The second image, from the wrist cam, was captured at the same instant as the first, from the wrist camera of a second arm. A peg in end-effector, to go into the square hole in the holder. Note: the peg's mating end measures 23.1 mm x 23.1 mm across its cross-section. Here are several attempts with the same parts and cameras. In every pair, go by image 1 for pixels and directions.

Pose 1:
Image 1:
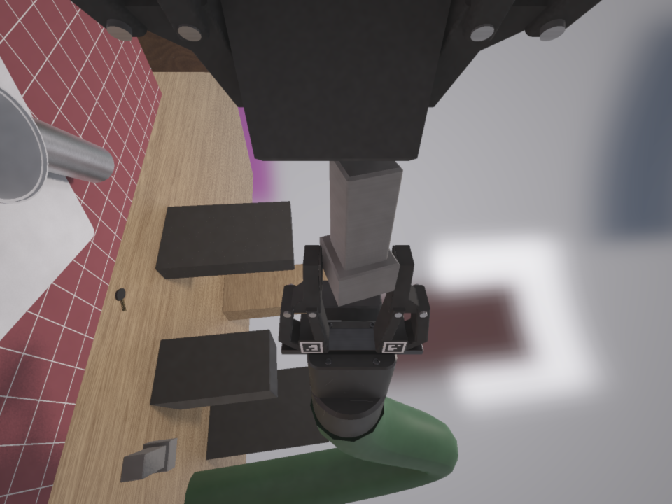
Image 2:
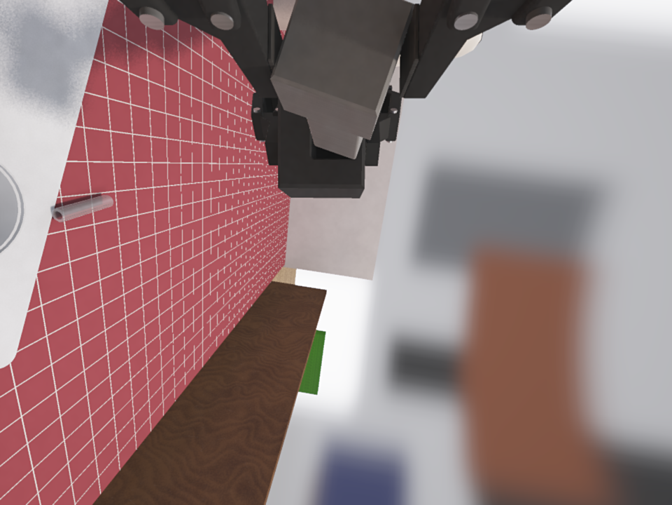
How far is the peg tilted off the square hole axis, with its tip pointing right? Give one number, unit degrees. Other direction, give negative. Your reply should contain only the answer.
0.0
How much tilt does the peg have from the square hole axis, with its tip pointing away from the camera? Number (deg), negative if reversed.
0.0
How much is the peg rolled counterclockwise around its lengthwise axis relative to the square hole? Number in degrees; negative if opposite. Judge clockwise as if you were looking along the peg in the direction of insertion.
-18.7
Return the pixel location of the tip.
(365, 158)
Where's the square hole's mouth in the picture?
(354, 131)

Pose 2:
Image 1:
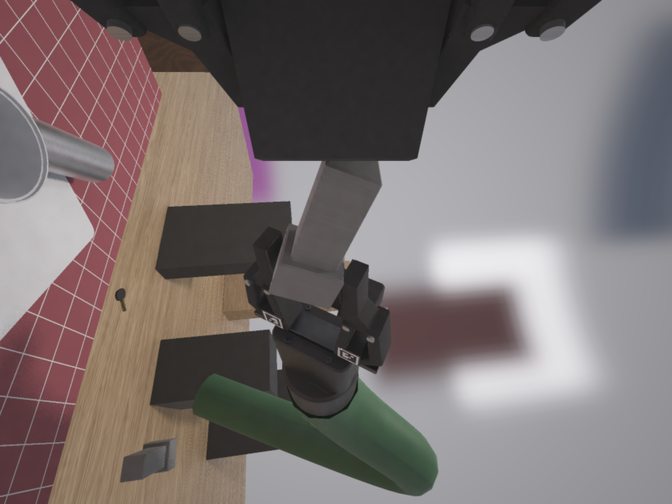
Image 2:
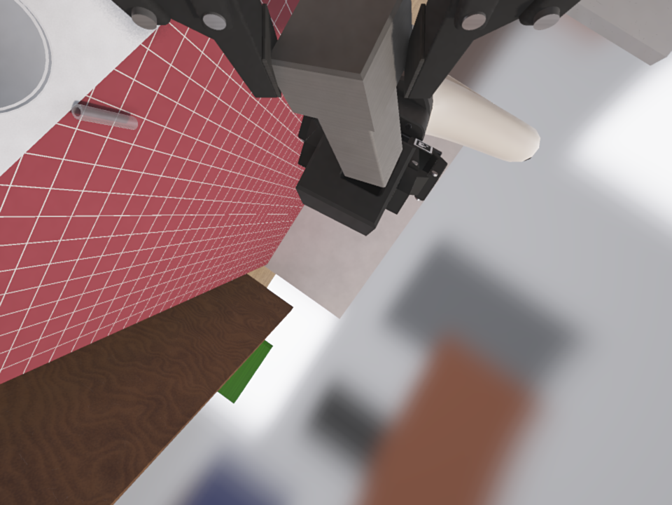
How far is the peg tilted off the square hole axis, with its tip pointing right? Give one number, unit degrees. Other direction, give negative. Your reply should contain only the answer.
20.2
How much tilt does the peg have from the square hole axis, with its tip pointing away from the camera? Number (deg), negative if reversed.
5.7
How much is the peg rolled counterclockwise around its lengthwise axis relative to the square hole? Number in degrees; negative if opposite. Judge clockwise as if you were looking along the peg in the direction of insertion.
3.0
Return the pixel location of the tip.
(355, 159)
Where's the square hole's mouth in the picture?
(354, 131)

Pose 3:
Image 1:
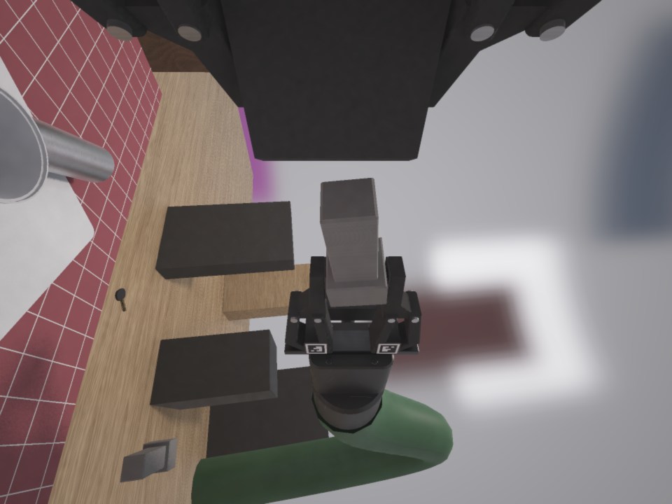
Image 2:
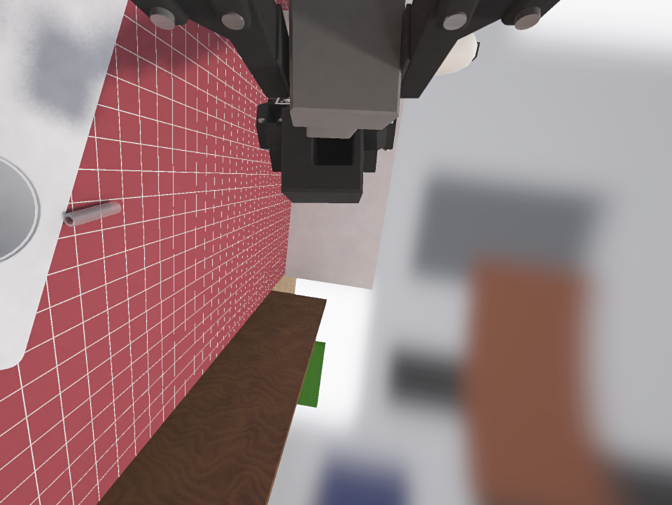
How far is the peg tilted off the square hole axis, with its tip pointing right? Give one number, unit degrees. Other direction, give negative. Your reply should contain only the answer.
-5.7
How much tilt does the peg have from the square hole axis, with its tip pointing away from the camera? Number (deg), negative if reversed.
-11.2
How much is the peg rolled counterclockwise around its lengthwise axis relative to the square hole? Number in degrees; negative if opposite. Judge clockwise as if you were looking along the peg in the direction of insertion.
0.0
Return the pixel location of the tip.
(347, 197)
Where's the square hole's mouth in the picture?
(354, 131)

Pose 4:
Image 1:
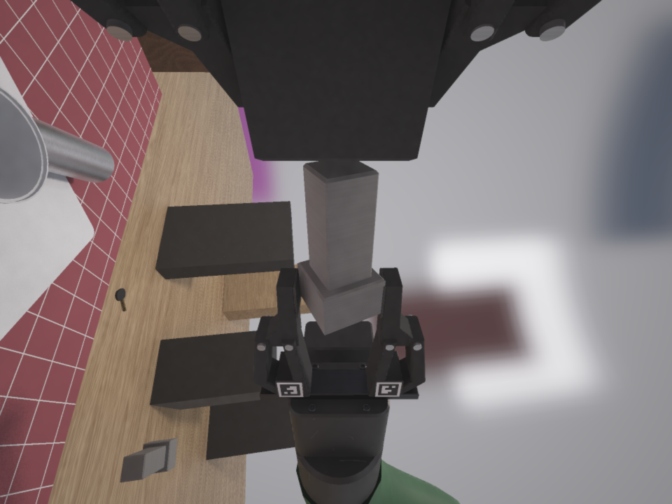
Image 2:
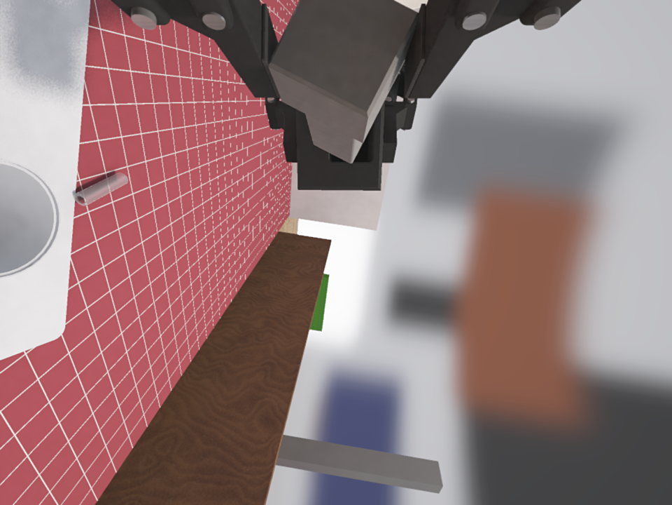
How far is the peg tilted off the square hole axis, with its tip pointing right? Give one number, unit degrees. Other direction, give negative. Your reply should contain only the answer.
-0.8
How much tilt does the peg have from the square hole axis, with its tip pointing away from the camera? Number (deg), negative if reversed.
12.6
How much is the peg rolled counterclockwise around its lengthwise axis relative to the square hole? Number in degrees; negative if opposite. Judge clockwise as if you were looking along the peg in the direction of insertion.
-26.6
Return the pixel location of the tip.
(339, 166)
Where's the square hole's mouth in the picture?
(354, 131)

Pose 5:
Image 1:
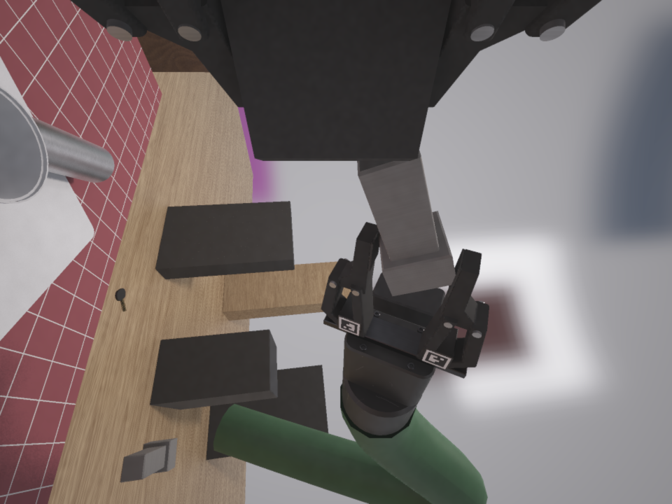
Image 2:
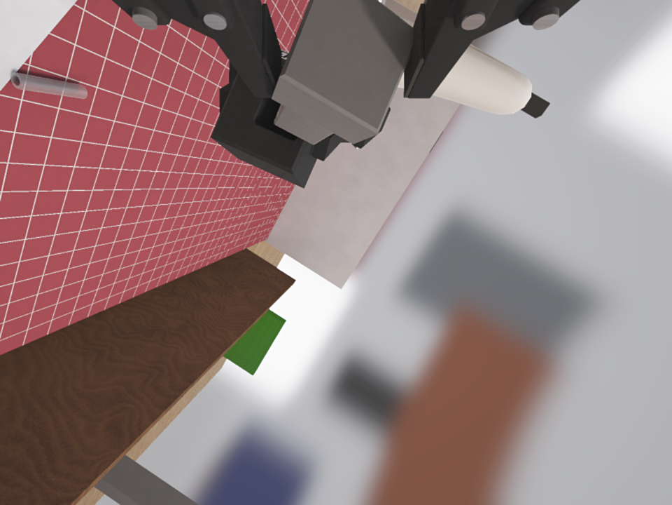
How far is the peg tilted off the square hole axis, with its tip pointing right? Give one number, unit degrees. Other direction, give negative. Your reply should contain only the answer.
-20.8
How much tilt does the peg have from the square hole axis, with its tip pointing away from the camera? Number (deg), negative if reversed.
-3.1
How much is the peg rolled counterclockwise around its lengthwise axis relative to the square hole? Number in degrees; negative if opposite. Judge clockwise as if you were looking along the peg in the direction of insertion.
1.5
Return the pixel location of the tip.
(385, 148)
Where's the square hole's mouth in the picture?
(354, 131)

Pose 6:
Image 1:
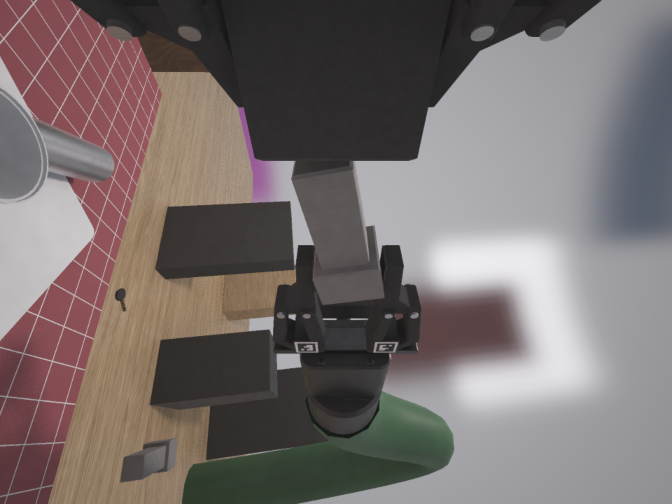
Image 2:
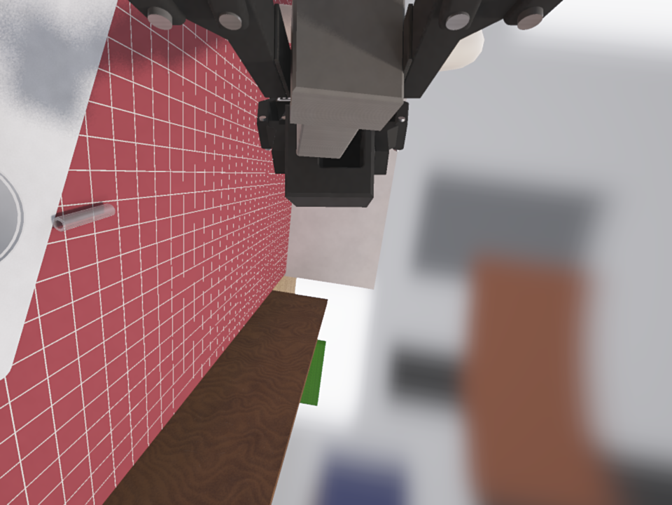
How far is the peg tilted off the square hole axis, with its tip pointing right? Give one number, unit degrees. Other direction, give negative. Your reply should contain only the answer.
-11.1
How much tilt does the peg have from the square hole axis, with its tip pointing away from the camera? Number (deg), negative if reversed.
0.7
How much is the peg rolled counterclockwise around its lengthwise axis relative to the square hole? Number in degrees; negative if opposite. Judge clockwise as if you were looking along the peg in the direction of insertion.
0.0
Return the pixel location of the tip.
(322, 156)
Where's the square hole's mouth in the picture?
(354, 131)
